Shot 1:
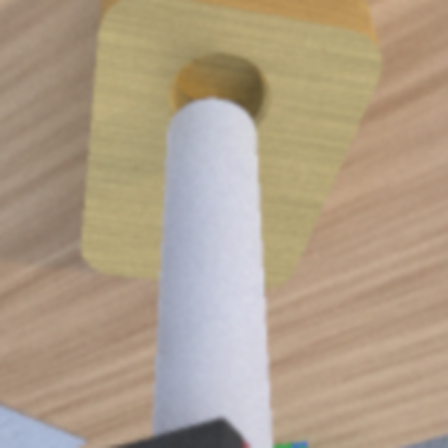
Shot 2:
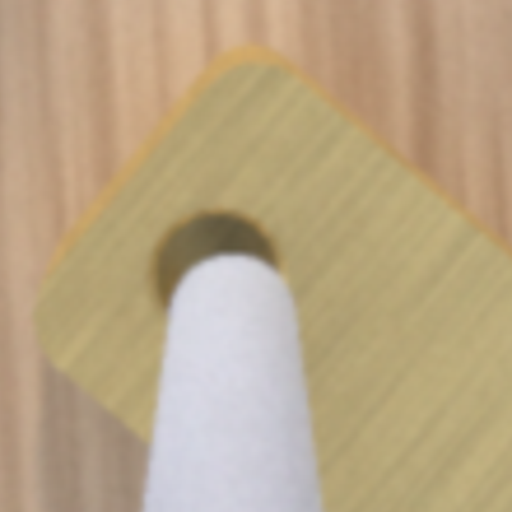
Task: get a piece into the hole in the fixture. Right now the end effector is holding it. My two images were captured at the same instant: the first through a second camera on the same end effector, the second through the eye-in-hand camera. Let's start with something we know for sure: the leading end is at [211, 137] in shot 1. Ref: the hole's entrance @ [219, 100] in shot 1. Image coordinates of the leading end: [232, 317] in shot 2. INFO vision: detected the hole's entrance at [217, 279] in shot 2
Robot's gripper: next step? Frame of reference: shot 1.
Move the piece 2.0 mm to the right and 3.2 mm nearer to the camera. Then guide it straight in.
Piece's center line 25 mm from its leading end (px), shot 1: [211, 224]
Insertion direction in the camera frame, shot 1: [-0.04, -0.83, 0.56]
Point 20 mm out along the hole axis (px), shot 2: [220, 328]
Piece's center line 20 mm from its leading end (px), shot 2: [232, 377]
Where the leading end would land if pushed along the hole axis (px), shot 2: [231, 299]
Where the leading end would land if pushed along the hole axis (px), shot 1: [210, 113]
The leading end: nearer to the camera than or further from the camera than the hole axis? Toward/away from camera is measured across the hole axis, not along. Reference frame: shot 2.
Further
